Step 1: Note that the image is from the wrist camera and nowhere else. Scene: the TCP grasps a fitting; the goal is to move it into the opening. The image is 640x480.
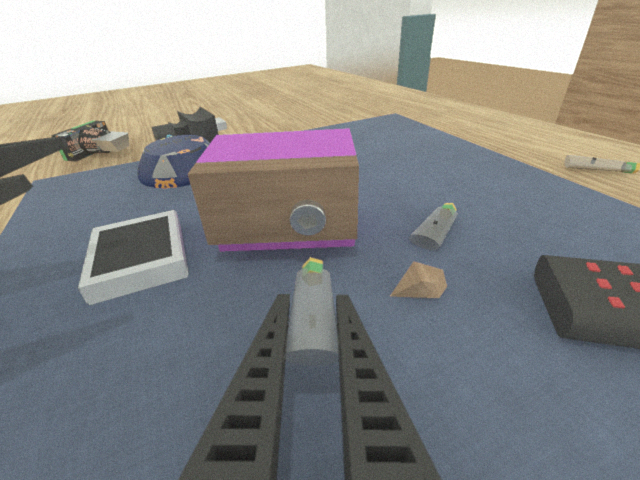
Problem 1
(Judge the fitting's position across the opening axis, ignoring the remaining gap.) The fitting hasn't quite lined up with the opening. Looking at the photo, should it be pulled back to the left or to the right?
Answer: It should be pulled back to the left.
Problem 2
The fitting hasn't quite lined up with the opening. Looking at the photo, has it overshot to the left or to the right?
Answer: It has overshot to the right.
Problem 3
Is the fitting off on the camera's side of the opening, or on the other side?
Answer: the other side
